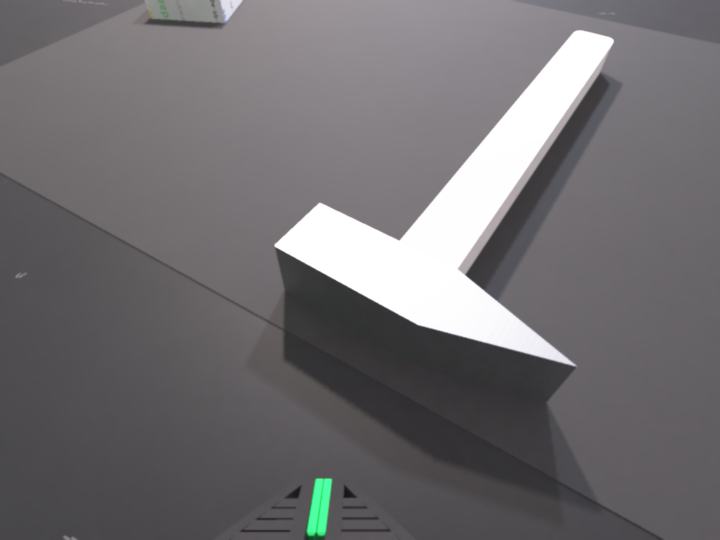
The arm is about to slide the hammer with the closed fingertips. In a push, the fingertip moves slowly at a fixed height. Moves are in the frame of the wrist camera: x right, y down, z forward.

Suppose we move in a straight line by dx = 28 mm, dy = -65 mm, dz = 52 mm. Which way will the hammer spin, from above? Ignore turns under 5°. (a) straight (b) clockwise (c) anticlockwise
a

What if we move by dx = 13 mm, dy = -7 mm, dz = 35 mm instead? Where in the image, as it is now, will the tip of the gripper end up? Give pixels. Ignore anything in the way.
[369, 418]

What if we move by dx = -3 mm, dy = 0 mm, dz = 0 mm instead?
[314, 485]

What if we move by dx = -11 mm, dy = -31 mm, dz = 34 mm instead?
[301, 351]
